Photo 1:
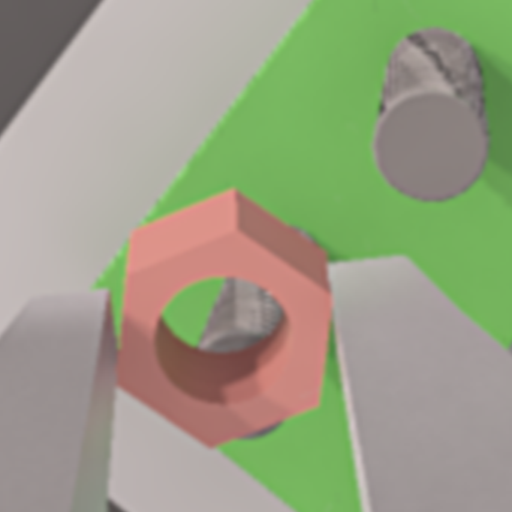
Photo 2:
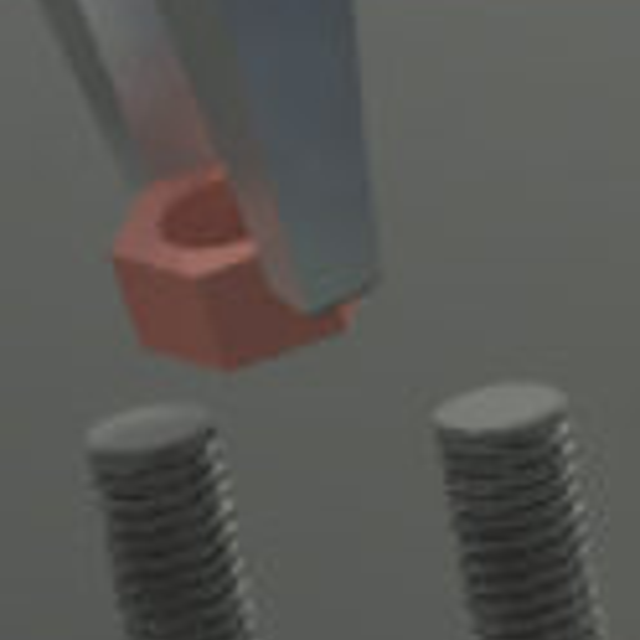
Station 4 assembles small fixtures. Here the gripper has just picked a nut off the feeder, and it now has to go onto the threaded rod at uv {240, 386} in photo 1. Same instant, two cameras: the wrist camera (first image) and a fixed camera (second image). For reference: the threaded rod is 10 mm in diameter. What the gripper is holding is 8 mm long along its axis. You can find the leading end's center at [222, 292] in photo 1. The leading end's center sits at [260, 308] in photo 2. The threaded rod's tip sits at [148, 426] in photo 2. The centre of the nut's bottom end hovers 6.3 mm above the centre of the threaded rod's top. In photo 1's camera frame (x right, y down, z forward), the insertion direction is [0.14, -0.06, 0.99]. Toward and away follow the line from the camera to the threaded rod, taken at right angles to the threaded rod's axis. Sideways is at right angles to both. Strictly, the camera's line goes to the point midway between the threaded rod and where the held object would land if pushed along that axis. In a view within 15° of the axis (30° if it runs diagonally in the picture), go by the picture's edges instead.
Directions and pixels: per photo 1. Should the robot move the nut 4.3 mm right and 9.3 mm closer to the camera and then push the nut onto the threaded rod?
No. That move goes the wrong way. Tilt the nut's back end 10.5° left and 5.1° closer to the camera, pivoting on its leading end. Move the nut 4.3 mm right and 9.3 mm farther from the camera. Then guide it straight on.
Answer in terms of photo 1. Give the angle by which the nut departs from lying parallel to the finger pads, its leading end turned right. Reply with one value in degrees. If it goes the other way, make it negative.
0.0
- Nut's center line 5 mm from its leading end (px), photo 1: [222, 320]
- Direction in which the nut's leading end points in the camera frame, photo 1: [0.00, -0.20, 0.98]
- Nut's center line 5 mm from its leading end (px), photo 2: [242, 250]
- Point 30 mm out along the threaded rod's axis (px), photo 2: [69, 38]
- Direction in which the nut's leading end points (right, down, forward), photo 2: [0.18, 0.83, 0.53]
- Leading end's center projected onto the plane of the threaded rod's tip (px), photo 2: [276, 387]
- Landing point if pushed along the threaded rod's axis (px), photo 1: [231, 269]
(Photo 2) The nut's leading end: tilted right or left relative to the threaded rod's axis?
Right
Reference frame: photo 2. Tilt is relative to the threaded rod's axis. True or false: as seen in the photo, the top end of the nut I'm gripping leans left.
True
